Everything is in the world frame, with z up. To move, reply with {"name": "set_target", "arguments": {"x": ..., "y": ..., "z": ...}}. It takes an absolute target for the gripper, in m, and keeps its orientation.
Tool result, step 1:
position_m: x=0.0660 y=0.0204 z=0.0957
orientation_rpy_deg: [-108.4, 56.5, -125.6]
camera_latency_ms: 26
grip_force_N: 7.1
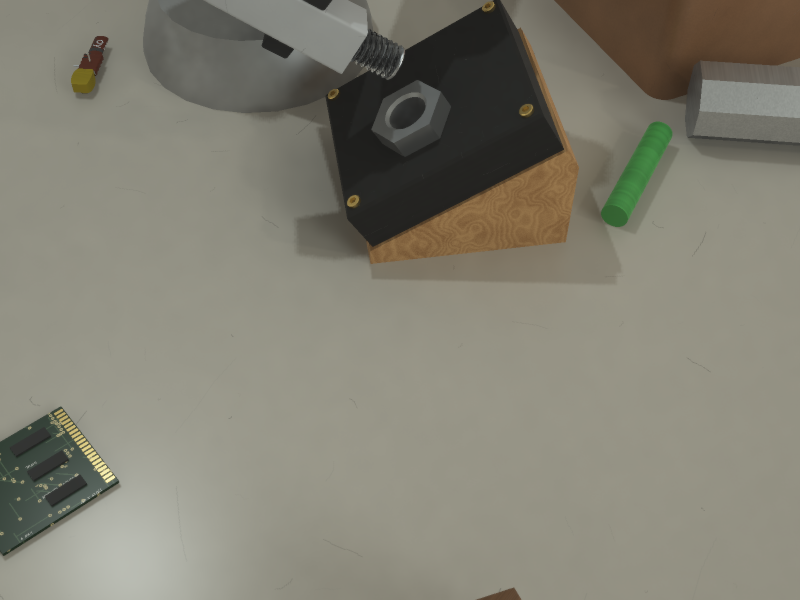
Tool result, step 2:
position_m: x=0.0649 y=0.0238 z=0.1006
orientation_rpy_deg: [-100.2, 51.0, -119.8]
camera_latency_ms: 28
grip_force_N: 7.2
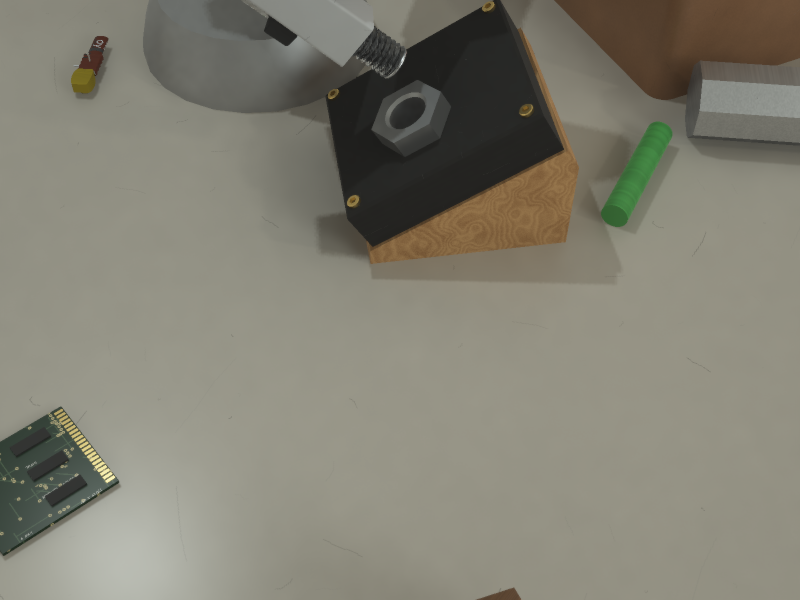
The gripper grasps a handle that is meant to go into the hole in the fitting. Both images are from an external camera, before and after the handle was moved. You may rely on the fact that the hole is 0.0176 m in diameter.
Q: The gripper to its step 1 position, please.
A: {"name": "set_target", "arguments": {"x": 0.0660, "y": 0.0204, "z": 0.0957}}

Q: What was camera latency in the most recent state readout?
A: 28 ms
